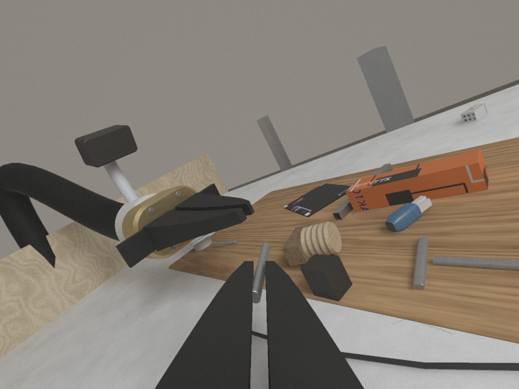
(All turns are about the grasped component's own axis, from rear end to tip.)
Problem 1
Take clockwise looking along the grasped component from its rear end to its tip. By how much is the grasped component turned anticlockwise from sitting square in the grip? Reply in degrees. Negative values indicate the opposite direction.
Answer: 19
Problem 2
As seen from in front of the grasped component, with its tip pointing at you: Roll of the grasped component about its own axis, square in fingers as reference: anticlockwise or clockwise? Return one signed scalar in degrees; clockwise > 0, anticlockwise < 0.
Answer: 19
